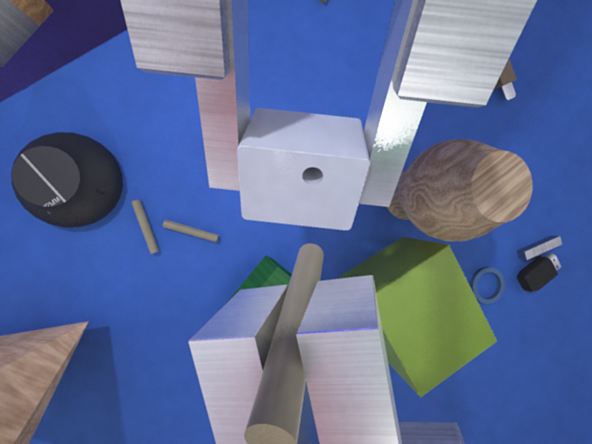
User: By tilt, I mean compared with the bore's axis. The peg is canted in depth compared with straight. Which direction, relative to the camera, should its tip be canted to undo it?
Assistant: Toward the camera
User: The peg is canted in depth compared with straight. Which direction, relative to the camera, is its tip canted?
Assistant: Away from the camera
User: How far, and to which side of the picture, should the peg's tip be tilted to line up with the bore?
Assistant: 5° to the left
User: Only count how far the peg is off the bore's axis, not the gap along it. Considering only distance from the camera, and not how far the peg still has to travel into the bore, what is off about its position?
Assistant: It is too far from the camera
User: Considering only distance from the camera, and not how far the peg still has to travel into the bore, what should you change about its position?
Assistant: Move it closer to the camera
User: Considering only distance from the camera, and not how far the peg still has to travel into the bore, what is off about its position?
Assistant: It is too far from the camera
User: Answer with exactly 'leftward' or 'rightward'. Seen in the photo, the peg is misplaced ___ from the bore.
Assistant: rightward
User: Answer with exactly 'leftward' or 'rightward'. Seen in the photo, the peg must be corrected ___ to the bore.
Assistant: leftward
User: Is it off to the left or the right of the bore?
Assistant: right
